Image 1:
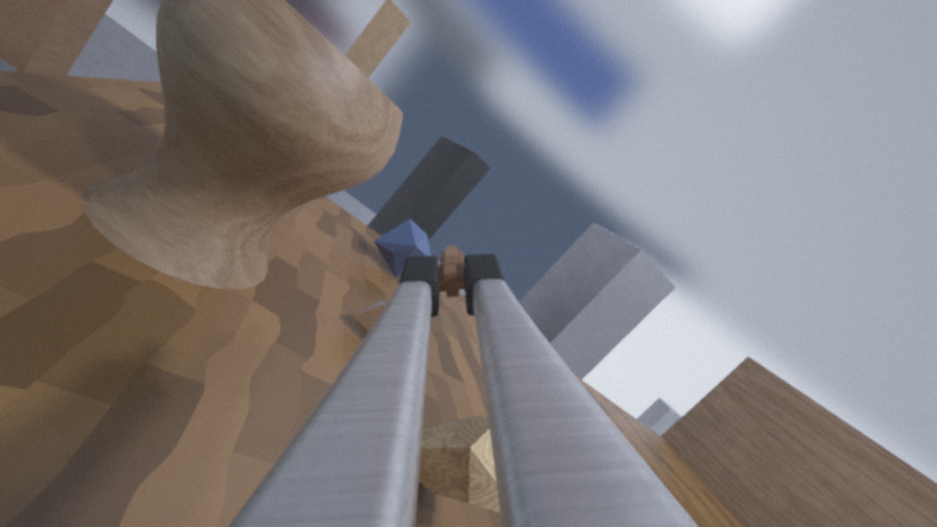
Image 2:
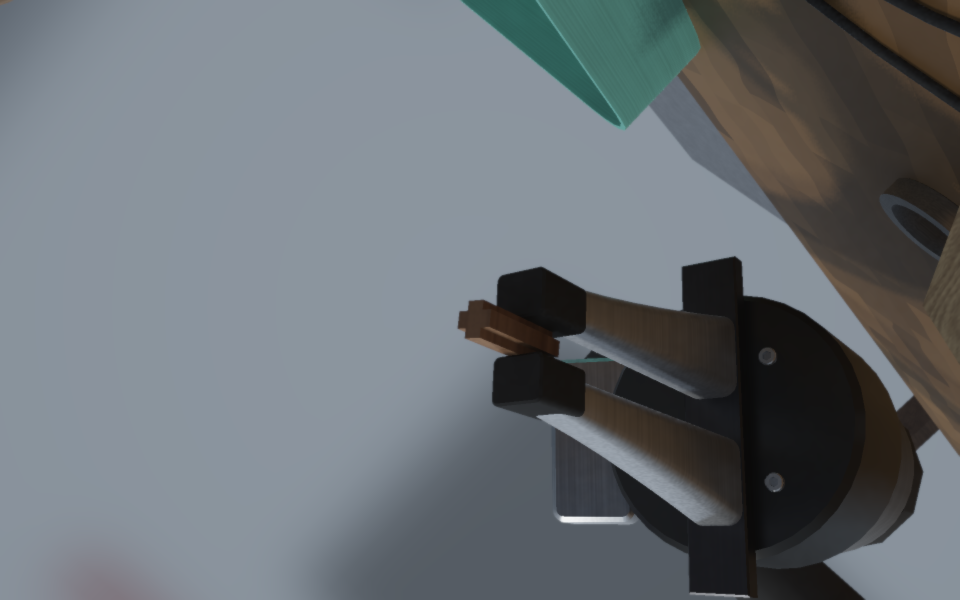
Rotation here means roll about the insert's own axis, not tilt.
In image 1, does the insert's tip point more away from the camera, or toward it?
away
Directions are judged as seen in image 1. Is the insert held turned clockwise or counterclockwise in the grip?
counterclockwise
